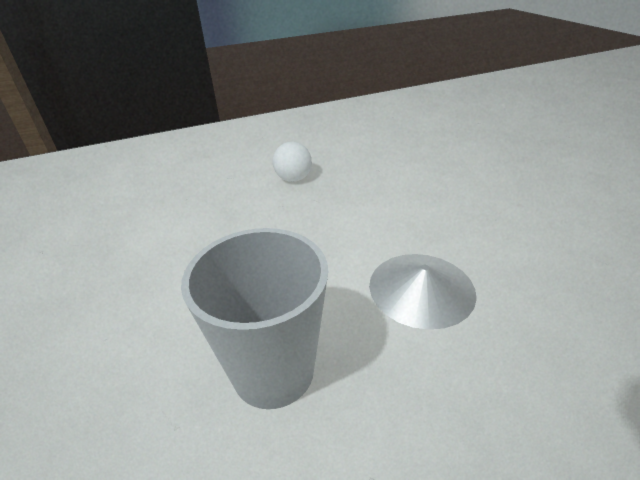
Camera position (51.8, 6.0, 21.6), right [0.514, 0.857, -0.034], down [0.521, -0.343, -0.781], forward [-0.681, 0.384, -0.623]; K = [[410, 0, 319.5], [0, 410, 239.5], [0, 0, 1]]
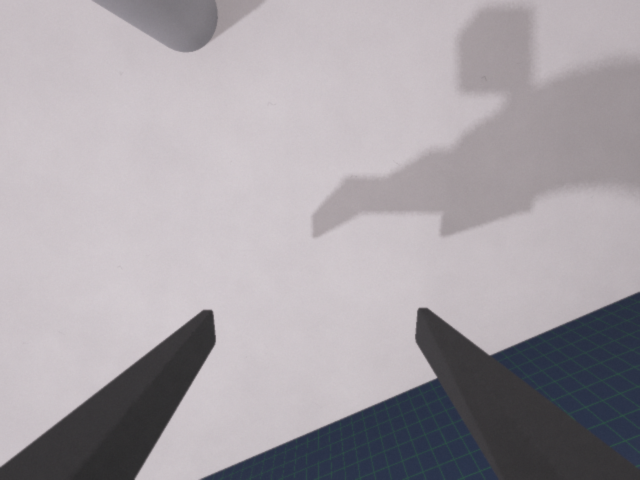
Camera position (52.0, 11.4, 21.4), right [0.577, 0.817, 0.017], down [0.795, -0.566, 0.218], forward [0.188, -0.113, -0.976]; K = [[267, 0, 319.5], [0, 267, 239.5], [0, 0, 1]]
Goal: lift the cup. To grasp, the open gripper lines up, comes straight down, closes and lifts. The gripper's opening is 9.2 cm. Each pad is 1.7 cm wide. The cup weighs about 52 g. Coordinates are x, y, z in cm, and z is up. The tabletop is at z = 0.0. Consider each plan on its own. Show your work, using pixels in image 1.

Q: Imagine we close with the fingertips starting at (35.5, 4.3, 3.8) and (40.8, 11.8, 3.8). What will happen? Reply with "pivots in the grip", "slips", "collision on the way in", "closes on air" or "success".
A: Open fingertips: (143, 354) and (318, 362)
Their height above the table: 3.8 cm
Way in: a finger hits the cup at (321, 292).
Answer: collision on the way in

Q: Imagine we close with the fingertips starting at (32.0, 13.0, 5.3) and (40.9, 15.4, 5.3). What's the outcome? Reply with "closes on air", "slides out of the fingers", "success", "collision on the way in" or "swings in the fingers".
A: Open fingertips: (264, 240) and (378, 314)
Their height above the table: 5.3 cm
Way in: clear.
The fingers overlap it by 2.9 cm from their tips.
They meet a corner or a slope.
That's too steep for friction to hold.
Answer: slides out of the fingers

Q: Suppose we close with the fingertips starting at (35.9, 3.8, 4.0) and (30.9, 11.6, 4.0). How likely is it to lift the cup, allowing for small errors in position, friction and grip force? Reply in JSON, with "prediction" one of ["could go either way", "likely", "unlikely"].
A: Open fingertips: (135, 362) and (240, 255)
Their height above the table: 4.0 cm
Way in: clear.
Between the pads: nothing. They close 0.5 cm to the side of it.
Answer: {"prediction": "unlikely"}

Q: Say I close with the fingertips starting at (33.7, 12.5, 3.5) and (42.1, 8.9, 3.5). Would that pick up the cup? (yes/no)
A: Open fingertips: (270, 279) and (278, 416)
Their height above the table: 3.5 cm
Way in: clear.
The fingers overlap it by 4.7 cm from their tips.
Width at the pads: 6.9 cm
Once gripped, the pads press on it head-on.
Weight: about 52 g
Center of mass: (266, 329), 0.4 cm horizontally from the middle of where it's gripped
The pads can hold that.
Answer: yes

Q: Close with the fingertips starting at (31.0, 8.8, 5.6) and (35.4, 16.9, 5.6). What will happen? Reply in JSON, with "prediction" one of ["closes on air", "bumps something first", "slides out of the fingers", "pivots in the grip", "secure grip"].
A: Open fingertips: (194, 251) and (343, 243)
Their height above the table: 5.6 cm
Way in: clear.
Between the pads: nothing. They close 0.6 cm to the side of it.
Answer: {"prediction": "closes on air"}

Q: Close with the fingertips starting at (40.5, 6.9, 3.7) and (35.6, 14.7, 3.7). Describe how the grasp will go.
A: Open fingertips: (226, 408) and (315, 282)
Their height above the table: 3.7 cm
Way in: clear.
The fingers overlap it by 4.6 cm from their tips.
Width at the pads: 6.9 cm
Once gripped, the pads press on it about 10° from head-on.
Weight: about 52 g
Center of mass: (266, 329), 0.7 cm horizontally from the middle of where it's gripped
The pads can hold that.
Answer: It's held firmly, and lifts cleanly.
